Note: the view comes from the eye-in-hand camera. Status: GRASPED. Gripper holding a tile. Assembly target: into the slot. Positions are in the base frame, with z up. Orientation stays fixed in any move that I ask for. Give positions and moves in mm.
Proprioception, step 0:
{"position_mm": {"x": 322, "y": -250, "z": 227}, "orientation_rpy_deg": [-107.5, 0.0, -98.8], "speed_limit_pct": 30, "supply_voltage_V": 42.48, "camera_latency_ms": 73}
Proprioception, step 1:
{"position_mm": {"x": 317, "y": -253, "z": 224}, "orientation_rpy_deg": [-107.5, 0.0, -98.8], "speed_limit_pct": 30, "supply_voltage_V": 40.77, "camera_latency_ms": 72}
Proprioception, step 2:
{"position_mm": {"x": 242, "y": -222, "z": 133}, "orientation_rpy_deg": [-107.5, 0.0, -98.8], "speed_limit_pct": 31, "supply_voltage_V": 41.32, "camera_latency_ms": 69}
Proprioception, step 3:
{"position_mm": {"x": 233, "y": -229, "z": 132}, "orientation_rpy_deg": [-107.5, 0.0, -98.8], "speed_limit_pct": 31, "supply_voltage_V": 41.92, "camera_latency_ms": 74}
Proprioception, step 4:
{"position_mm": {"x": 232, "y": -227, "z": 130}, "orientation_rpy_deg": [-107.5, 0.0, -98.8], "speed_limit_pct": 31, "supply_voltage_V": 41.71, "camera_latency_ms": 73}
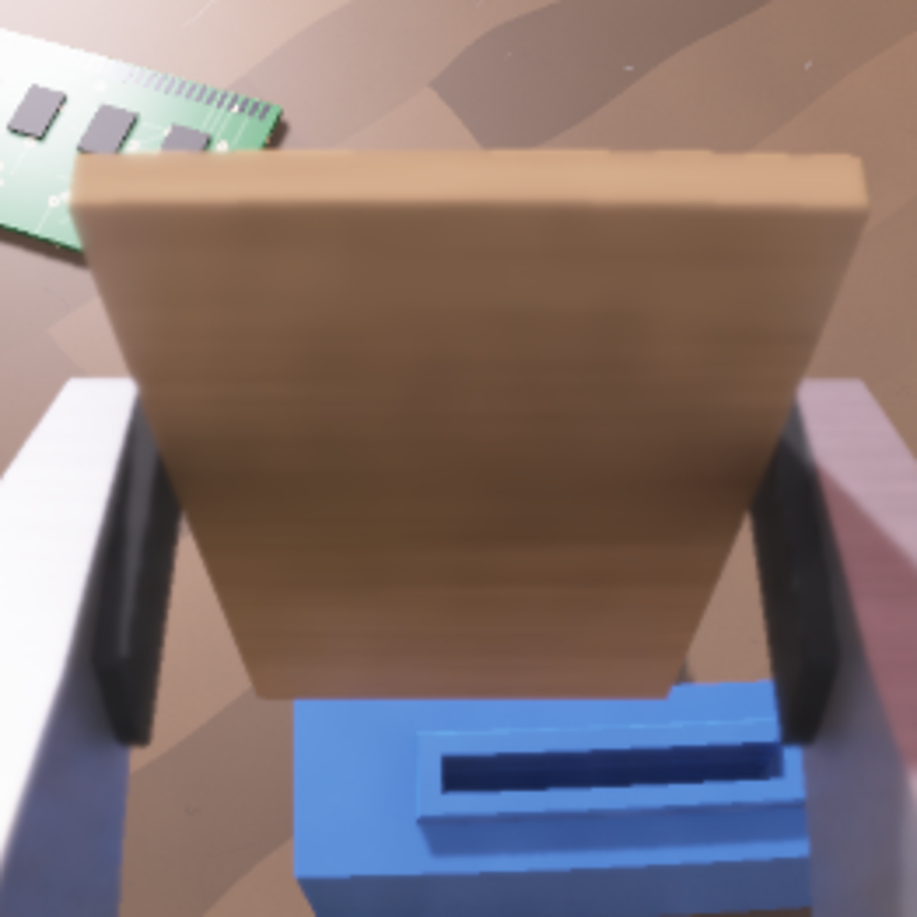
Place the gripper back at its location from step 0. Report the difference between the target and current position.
{"x": 90, "y": -23, "z": 97}
